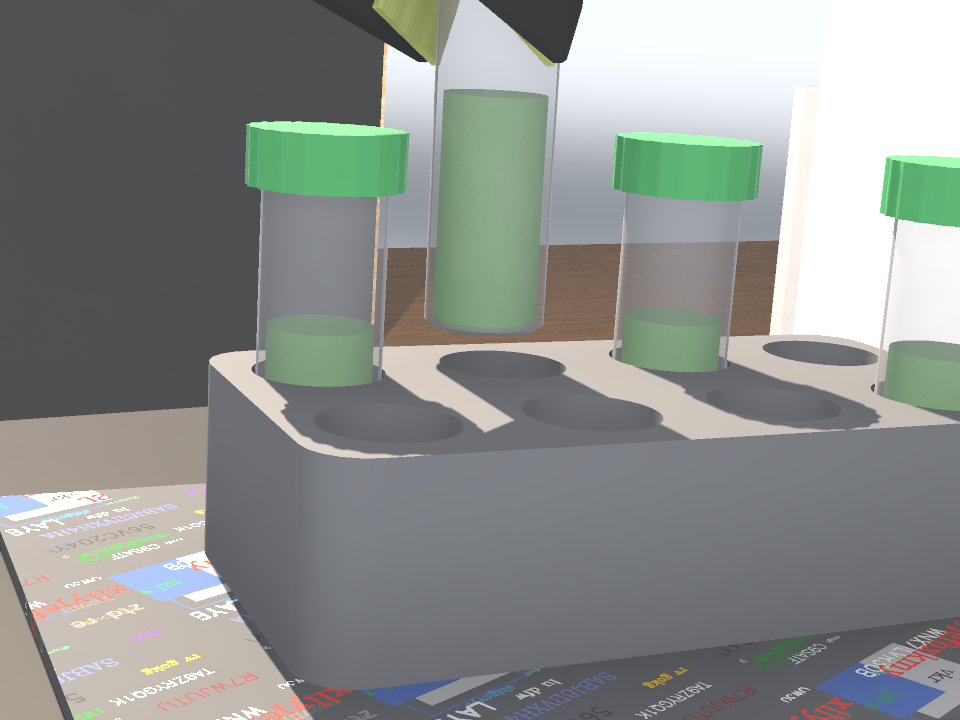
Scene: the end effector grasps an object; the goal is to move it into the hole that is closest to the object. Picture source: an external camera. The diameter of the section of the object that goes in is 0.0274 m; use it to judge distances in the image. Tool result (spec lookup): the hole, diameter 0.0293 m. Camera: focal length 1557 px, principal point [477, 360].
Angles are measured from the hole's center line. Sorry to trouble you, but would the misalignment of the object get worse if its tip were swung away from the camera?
Yes
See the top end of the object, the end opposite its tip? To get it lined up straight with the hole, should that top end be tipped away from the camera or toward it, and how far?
Away from the camera, 2 degrees.
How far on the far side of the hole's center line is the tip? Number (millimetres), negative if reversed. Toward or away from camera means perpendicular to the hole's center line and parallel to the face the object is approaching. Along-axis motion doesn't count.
1
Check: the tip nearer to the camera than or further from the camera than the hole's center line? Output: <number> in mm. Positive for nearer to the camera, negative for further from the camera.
-1
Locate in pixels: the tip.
[483, 323]
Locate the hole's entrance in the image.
[502, 364]
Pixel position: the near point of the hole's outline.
[502, 378]
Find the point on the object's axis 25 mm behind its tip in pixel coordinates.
[489, 215]
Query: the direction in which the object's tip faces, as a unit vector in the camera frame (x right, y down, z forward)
[-0.05, 0.97, 0.24]
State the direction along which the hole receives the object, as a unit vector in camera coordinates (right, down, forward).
[-0.06, 0.97, 0.21]
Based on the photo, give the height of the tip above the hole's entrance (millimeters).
9
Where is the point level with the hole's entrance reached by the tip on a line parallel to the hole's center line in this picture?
[481, 361]
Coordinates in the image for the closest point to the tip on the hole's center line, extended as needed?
[505, 326]
